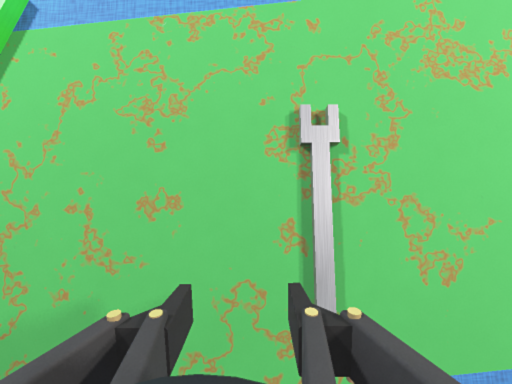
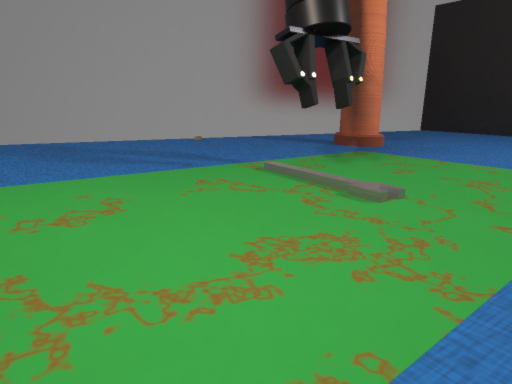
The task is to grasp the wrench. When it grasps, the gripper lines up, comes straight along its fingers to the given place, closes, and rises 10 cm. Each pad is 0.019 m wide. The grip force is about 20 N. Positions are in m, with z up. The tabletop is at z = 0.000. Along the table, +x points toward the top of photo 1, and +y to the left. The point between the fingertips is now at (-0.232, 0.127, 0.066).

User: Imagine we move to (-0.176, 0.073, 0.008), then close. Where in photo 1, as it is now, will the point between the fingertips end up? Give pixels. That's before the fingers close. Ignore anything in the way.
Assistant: (321, 197)

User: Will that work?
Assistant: Yes.

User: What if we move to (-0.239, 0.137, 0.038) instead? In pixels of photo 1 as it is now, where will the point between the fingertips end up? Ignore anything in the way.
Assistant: (227, 299)

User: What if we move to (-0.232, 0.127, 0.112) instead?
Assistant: (227, 350)

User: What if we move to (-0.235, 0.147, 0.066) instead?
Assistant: (198, 309)

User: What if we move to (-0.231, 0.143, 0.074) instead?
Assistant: (203, 305)

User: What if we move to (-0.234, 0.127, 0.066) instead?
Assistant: (240, 305)

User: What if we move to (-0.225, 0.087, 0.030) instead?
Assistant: (311, 273)

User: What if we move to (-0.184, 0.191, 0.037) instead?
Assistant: (142, 205)
